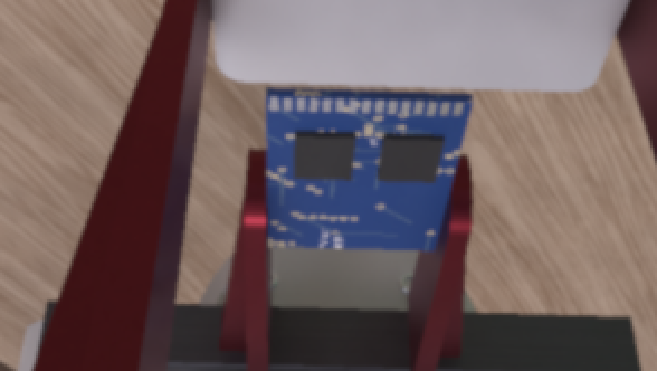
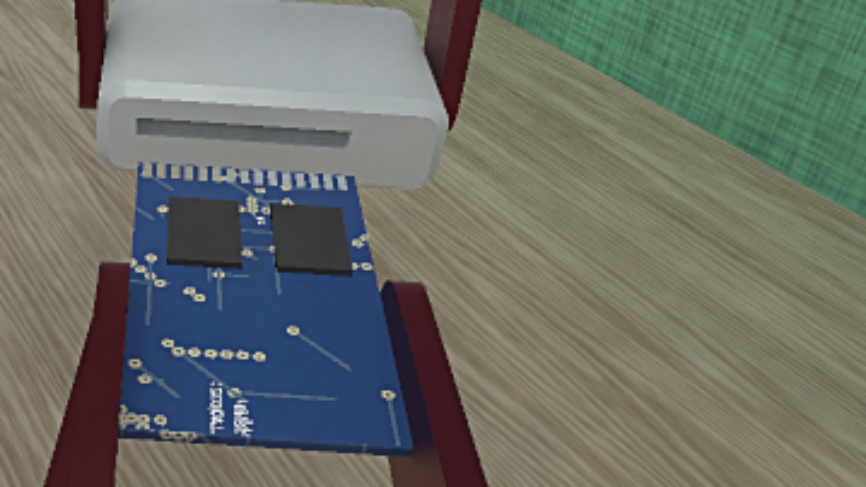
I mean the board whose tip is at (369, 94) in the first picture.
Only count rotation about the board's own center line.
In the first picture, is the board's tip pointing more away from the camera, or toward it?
toward
